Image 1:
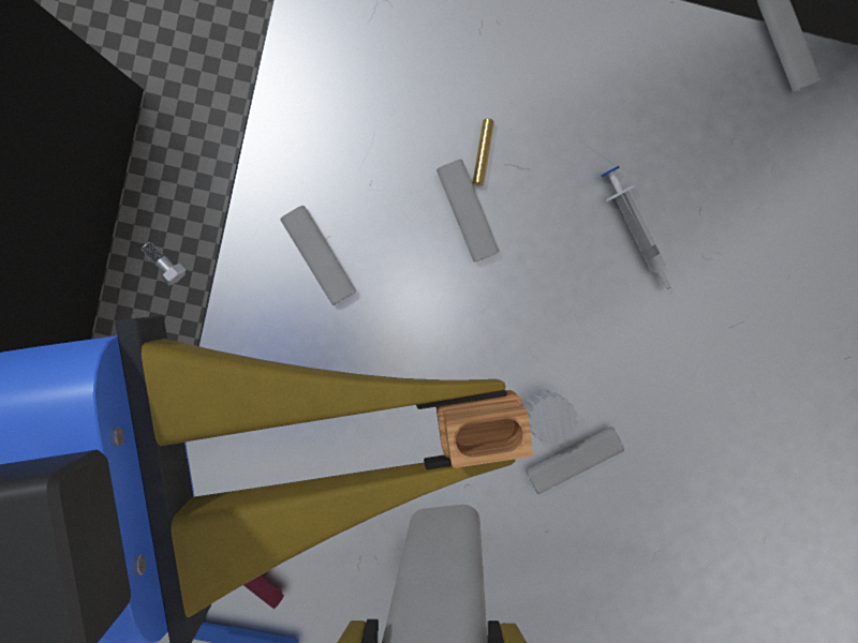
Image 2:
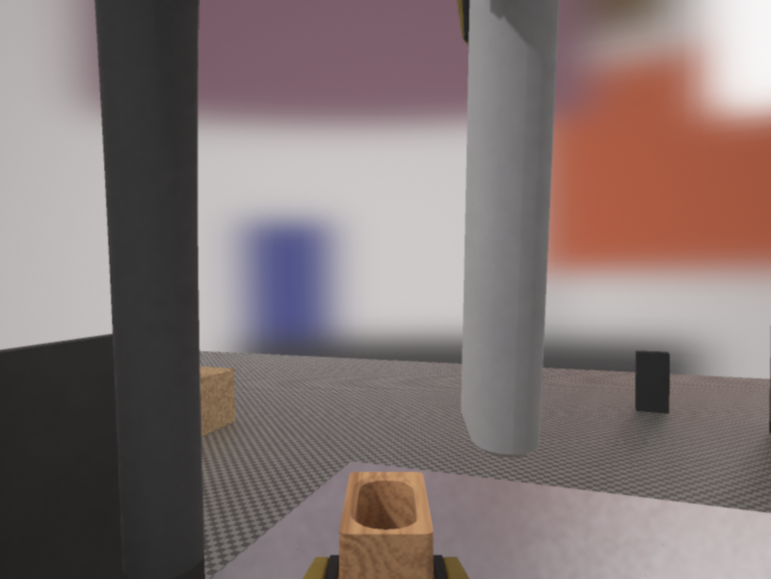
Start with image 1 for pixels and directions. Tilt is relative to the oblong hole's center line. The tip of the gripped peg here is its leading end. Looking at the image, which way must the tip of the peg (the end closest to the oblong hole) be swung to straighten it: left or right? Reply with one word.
left
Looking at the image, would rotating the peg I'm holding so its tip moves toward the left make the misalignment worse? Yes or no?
No
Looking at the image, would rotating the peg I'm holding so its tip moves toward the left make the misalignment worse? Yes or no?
No
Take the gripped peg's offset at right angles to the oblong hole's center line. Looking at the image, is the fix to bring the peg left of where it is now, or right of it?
The fix is to bring it right.
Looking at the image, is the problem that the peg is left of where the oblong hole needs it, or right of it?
It's left of it.
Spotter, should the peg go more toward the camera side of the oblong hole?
Yes
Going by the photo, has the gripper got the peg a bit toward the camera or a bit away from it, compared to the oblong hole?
A bit away from the camera, 11.1 mm.
